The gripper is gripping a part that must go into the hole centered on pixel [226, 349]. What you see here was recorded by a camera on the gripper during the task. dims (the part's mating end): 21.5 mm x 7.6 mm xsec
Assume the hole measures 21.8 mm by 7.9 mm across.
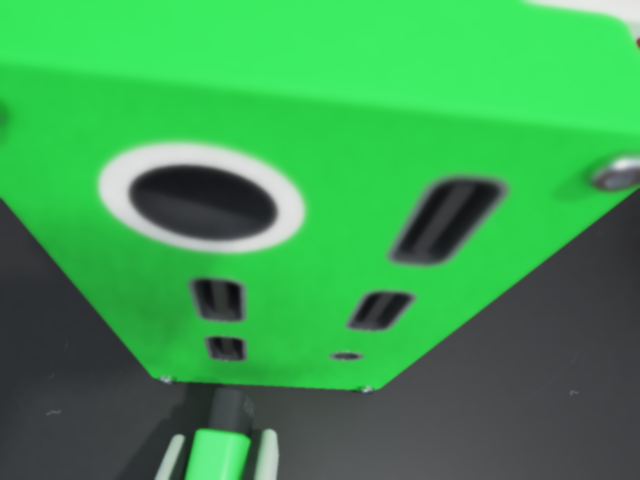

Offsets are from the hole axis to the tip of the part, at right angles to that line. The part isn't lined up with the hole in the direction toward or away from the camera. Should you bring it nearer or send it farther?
Nearer
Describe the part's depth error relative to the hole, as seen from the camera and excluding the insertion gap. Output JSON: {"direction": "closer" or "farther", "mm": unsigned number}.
{"direction": "farther", "mm": 14.4}
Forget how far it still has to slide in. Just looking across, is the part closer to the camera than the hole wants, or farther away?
farther away
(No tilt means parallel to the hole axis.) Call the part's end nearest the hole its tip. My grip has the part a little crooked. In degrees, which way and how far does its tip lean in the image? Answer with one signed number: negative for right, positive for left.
-6°
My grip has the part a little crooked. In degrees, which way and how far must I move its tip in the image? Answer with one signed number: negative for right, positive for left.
6°
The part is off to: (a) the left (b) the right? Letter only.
b
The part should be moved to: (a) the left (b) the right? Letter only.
a
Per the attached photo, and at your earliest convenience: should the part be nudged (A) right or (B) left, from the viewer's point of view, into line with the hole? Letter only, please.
B
